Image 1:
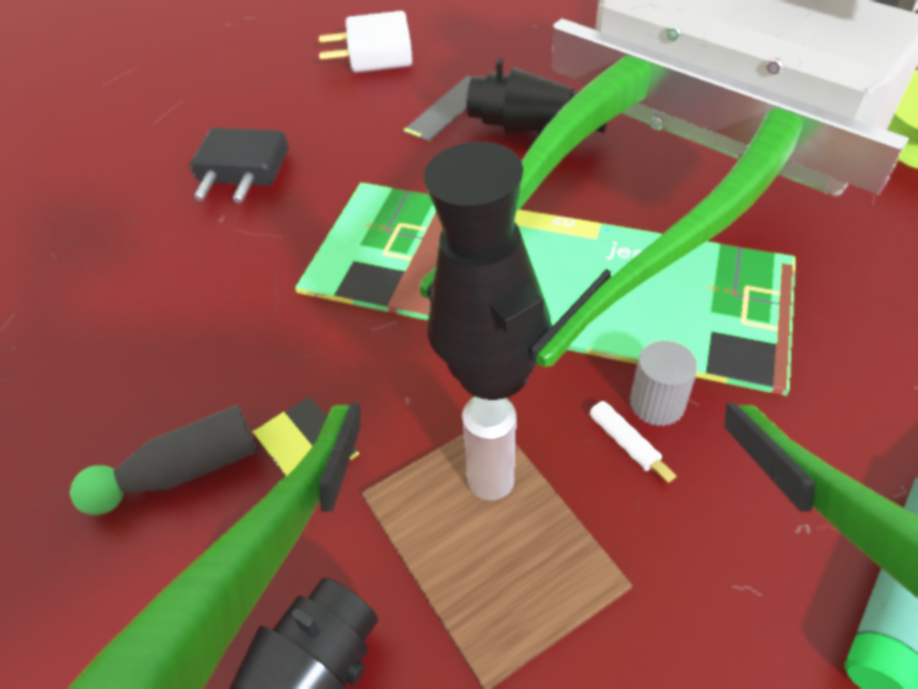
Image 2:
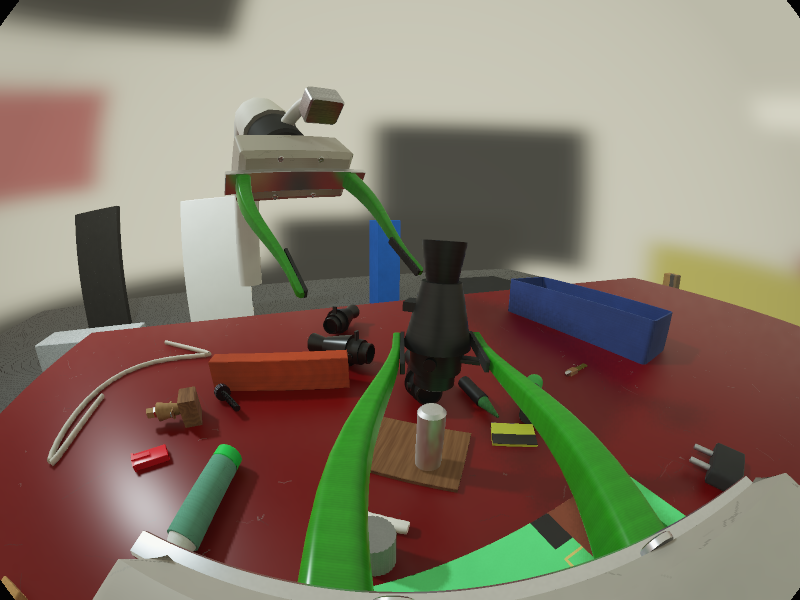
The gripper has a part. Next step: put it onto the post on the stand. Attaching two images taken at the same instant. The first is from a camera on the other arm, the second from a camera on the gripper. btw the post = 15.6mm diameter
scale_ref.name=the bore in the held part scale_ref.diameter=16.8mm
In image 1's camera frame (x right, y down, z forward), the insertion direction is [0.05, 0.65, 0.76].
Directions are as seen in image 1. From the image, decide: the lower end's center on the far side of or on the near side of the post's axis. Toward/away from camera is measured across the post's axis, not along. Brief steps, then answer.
Image 1: lower end at [493, 370], post at [488, 411]
Image 2: lower end at [433, 382], post at [432, 409]
Let g be the gap along the axis, d the offset away from image 1's camera, and s the offset to the right in image 1
s ≈ 1.7 mm
In image 1 it looks 11.1 mm out along the axis: 0.56 g + 0.83 d - 0.01 s = 11.1
In image 2 it looks 13.3 mm out along the axis: 0.82 g - 0.4 d - 0.41 s = 13.3
Solving: g = 17.8 mm, d = 1.4 mm
Answer: far side
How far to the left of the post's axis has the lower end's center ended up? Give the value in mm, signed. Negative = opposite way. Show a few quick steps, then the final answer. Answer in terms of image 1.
Lower end at [493, 370], post at [488, 411]
Gap along the axis ≈ 17.6 mm
Pushed straight on, it lands at [494, 407]
Its miss has a component of 5.6 px right
Scale that way ≈ 3.41 px/mm
Offset = 5.6 / 3.41 = 1.6 mm
Answer: -1.6
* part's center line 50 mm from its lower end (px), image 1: [480, 237]
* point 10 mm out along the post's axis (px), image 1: [488, 391]
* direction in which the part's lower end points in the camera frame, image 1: [0.10, 0.64, 0.76]
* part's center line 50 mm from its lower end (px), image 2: [442, 281]
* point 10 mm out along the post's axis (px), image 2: [433, 393]
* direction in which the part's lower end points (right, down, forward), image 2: [-0.05, 0.97, 0.22]
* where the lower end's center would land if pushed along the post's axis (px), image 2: [431, 411]
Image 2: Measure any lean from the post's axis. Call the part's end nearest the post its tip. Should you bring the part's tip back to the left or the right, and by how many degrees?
The right, 2°
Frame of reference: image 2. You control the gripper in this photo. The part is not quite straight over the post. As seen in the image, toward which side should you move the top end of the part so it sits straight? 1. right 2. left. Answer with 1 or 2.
2
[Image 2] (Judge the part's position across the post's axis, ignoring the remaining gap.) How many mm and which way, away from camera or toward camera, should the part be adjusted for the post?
2.1 mm away from the camera.
